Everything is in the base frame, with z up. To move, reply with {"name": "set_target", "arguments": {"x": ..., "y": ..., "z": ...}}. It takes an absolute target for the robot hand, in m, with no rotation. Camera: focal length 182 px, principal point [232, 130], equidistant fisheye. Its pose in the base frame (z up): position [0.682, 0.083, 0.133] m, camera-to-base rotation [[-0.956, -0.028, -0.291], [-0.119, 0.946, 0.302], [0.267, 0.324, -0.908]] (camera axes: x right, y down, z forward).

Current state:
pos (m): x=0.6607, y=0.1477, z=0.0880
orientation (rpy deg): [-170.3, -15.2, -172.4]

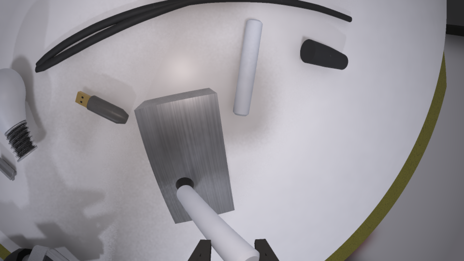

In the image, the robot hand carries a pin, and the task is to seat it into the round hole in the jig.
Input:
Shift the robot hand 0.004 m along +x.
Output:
{"name": "set_target", "arguments": {"x": 0.6647, "y": 0.1477, "z": 0.0880}}
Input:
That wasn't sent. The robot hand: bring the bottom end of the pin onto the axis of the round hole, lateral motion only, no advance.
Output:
{"name": "set_target", "arguments": {"x": 0.6603, "y": 0.1435, "z": 0.0880}}
